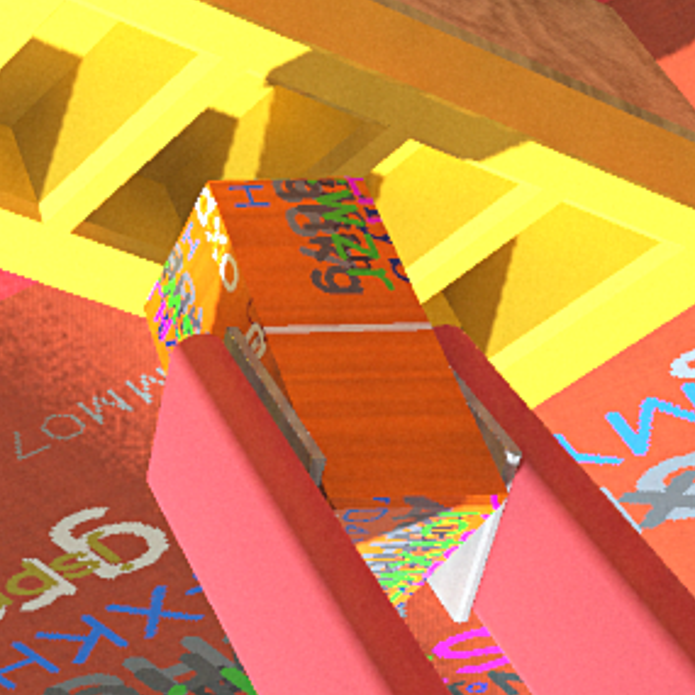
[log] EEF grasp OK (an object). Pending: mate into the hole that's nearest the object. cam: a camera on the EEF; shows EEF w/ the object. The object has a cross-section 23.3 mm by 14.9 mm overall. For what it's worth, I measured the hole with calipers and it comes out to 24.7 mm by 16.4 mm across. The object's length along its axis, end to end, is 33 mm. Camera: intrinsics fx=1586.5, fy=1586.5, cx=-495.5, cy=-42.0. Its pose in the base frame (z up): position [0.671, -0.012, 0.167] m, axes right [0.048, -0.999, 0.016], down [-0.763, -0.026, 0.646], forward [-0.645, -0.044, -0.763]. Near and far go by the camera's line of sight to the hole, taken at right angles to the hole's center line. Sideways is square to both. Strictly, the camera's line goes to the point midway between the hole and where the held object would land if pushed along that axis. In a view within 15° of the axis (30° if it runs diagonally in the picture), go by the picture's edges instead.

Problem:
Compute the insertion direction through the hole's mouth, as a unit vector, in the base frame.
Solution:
[0.00, 0.00, -1.00]
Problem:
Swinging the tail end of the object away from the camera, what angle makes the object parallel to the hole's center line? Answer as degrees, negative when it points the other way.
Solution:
-5.4
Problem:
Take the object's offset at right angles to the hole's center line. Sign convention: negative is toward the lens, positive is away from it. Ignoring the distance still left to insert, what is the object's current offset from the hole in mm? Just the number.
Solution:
1.8
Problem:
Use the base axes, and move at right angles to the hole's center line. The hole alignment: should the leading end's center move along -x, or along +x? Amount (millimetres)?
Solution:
1.9 mm +x
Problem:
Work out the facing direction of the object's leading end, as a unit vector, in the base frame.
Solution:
[0.11, 0.00, -0.99]
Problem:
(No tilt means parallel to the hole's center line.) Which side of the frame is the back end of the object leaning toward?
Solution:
Left
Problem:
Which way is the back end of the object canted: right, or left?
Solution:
It's canted left.
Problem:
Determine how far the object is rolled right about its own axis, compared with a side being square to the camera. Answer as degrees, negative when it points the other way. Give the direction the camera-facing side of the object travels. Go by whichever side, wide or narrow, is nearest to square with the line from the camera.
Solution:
27.7
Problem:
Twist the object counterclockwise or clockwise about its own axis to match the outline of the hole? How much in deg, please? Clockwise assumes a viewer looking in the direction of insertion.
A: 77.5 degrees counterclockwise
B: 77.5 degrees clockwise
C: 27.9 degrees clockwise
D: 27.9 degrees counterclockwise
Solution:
C
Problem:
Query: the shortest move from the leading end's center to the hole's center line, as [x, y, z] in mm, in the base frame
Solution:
[1.9, 0.4, 0.0]
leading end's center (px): [244, 241]
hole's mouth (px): [224, 181]
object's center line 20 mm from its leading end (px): [315, 422]
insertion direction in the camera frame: [-0.02, -0.65, 0.76]
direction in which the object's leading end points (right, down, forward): [-0.01, -0.73, 0.69]
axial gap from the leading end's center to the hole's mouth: 6.4 mm
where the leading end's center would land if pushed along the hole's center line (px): [222, 193]
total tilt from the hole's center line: 6.5 degrees
